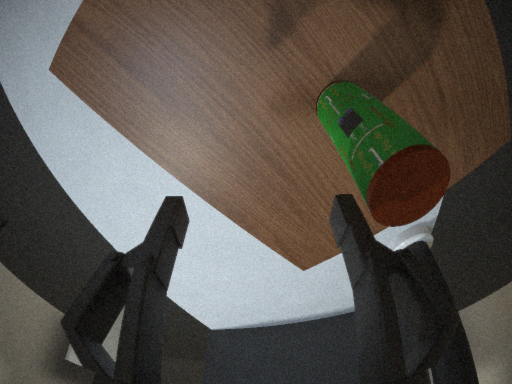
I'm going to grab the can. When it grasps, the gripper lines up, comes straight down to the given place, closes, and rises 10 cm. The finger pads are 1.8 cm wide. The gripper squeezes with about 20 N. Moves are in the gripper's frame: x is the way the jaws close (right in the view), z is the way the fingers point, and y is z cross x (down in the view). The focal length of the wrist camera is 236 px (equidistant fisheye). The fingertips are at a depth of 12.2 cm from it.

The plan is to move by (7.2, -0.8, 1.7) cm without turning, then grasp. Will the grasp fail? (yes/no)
no

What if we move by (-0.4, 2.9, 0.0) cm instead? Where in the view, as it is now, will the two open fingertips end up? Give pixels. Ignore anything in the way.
(190, 242) and (315, 241)

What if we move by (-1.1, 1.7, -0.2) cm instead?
(173, 231) and (307, 231)
